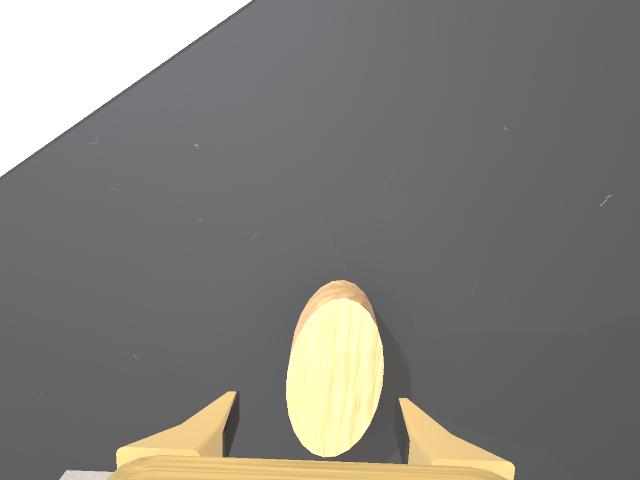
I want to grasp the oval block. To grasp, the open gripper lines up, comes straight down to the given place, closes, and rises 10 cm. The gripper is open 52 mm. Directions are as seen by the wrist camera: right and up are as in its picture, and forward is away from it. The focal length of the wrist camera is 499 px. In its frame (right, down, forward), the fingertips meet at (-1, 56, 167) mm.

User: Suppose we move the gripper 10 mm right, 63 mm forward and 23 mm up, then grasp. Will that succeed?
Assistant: Yes.

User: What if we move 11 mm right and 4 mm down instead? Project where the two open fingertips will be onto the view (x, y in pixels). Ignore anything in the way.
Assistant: (271, 417) and (427, 423)
